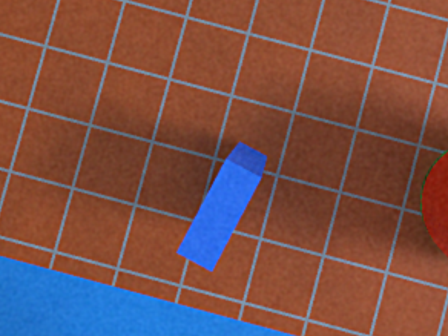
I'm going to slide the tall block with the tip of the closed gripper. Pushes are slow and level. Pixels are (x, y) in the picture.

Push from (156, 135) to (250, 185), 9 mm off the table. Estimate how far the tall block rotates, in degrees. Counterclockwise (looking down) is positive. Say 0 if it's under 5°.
-51
